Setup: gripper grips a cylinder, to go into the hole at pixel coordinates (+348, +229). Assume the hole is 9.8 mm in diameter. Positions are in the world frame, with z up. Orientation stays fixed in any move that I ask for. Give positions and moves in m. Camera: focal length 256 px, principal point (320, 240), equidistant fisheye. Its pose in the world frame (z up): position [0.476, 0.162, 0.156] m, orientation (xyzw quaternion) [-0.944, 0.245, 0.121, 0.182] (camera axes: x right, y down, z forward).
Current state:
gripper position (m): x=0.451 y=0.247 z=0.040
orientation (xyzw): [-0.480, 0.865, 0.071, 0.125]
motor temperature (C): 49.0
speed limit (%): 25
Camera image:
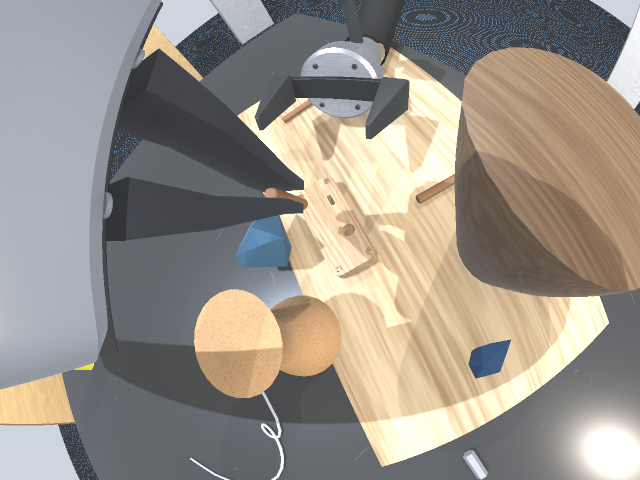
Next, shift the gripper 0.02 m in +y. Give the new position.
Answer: x=0.451 y=0.267 z=0.040
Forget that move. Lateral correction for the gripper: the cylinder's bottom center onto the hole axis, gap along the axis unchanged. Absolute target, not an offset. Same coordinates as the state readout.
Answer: x=0.467 y=0.230 z=0.040
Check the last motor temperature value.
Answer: 49.0 C
